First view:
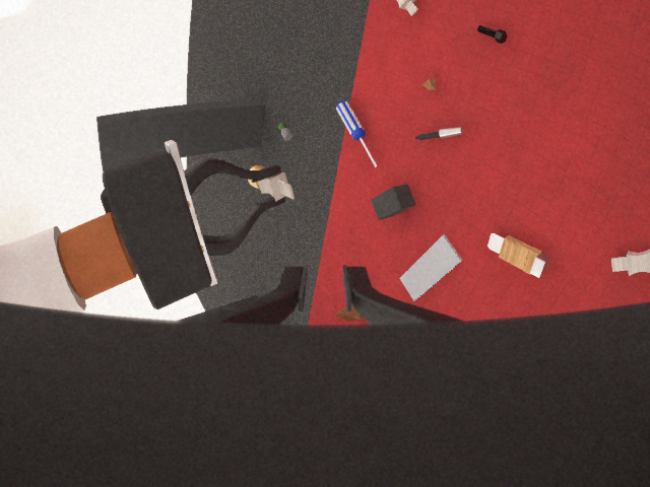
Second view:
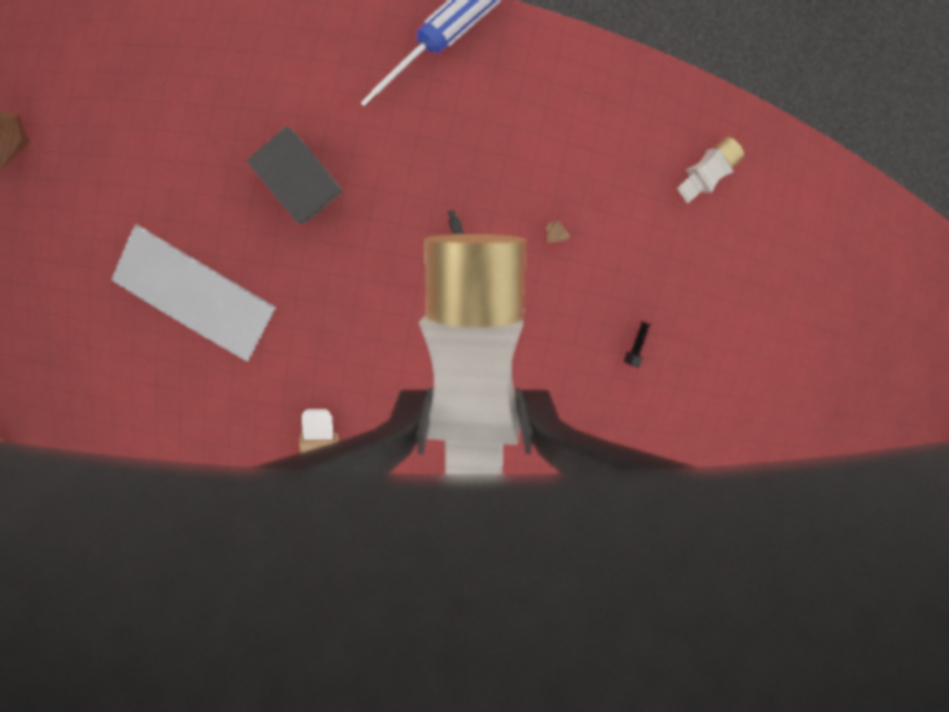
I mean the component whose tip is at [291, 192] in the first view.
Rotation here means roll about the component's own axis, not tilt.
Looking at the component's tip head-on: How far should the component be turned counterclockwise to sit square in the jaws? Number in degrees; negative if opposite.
-7

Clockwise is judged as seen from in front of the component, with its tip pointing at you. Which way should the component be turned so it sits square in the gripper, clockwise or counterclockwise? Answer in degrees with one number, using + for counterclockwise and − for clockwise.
-7

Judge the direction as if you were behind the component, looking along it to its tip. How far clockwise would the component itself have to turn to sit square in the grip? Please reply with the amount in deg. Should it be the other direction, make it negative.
-7
